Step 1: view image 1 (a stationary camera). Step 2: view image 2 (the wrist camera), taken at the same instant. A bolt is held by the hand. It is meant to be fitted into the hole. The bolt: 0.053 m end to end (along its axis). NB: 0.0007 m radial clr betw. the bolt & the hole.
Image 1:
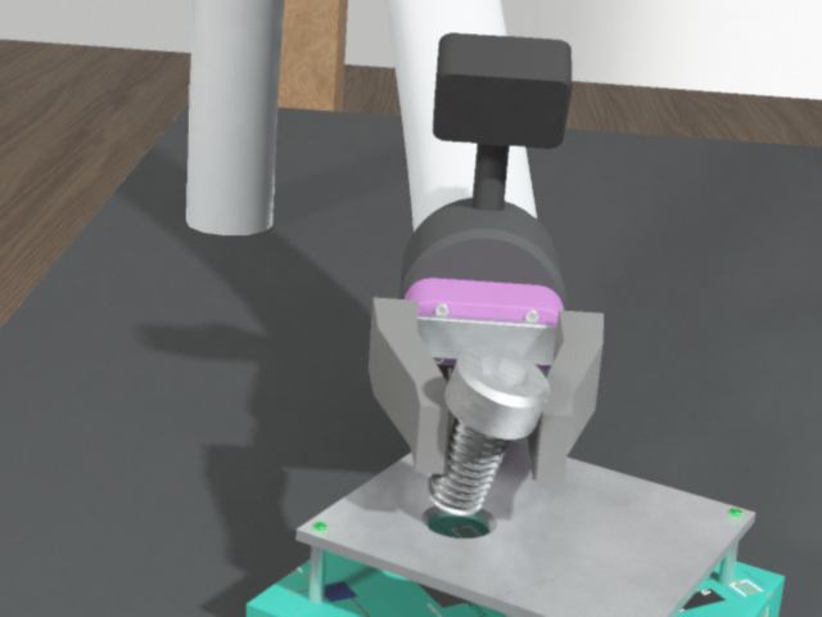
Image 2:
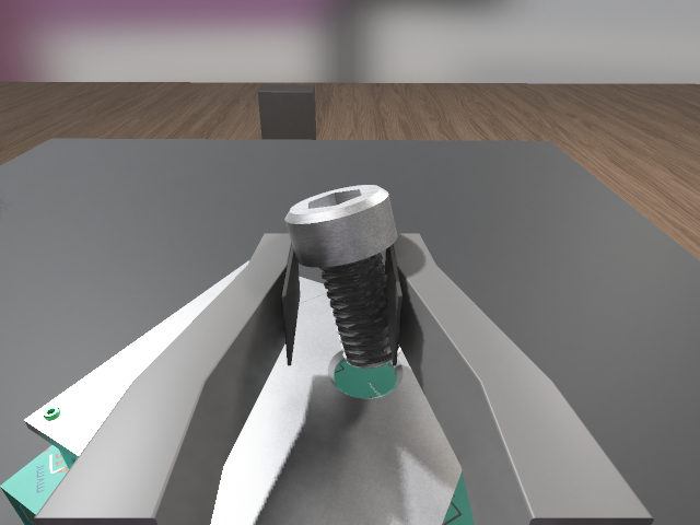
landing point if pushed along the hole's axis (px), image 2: (372, 370)
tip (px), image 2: (373, 352)
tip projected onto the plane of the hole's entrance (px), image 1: (451, 519)
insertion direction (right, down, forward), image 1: [-0.07, 0.94, 0.34]
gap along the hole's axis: 8.3 mm

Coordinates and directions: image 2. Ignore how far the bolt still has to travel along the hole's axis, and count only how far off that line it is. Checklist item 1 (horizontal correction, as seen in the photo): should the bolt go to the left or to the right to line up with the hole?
Left

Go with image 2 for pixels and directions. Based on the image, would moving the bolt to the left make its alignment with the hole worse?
No
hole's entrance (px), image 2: (365, 369)

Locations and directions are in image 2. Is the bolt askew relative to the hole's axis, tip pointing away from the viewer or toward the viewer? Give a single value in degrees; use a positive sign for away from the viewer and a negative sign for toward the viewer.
-10

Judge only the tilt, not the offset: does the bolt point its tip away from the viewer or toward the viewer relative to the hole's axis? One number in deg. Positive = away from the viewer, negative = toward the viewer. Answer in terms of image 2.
-10
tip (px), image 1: (453, 497)

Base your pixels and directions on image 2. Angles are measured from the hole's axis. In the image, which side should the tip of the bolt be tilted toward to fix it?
Left
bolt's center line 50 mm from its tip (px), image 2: (336, 207)
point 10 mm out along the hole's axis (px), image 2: (366, 347)
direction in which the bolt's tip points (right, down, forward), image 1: [-0.30, 0.82, 0.50]
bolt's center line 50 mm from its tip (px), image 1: (502, 377)
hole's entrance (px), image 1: (459, 520)
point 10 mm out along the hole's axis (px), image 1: (461, 493)
